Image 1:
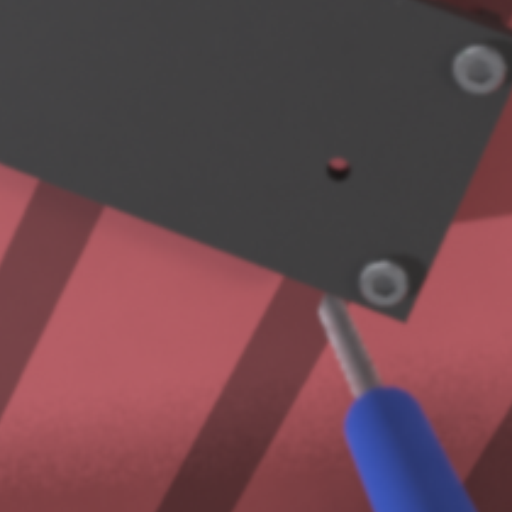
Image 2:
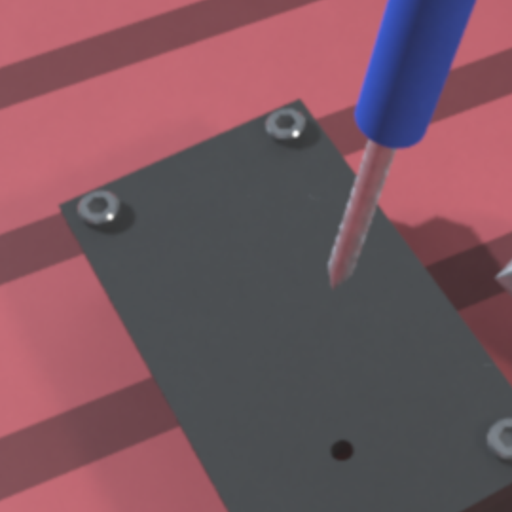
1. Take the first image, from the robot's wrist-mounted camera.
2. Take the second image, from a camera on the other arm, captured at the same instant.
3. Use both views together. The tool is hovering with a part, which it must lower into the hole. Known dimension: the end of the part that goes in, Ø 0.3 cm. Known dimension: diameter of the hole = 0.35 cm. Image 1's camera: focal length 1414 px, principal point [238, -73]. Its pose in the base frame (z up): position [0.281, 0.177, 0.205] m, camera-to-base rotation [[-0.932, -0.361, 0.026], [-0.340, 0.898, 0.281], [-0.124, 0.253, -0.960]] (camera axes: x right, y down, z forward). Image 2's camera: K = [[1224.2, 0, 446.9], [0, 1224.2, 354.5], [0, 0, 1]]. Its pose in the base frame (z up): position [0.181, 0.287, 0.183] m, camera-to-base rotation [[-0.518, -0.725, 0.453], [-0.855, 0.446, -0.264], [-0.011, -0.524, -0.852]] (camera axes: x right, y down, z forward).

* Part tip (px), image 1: [326, 295]
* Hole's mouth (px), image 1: [338, 170]
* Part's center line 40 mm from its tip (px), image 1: [404, 468]
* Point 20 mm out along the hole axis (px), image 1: [329, 235]
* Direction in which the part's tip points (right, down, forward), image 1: [-0.11, -0.11, 0.99]
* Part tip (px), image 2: [333, 288]
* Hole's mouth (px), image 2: [342, 450]
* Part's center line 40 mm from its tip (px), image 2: [410, 63]
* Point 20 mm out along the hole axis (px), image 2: [329, 382]
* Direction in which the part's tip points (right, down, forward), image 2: [-0.26, 0.48, 0.84]
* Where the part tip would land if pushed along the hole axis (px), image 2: [357, 440]
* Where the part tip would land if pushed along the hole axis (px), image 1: [344, 152]

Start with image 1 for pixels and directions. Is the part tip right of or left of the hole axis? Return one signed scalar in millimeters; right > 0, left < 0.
0.5

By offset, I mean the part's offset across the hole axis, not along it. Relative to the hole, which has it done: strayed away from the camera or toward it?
toward

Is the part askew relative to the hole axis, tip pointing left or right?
Left

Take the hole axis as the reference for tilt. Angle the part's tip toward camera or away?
toward

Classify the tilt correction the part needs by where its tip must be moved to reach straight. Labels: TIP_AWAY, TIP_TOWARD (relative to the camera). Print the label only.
TIP_TOWARD

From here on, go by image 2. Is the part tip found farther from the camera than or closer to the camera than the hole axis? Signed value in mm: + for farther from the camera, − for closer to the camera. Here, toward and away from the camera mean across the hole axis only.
1.1

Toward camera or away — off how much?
1.1 mm away from the camera.
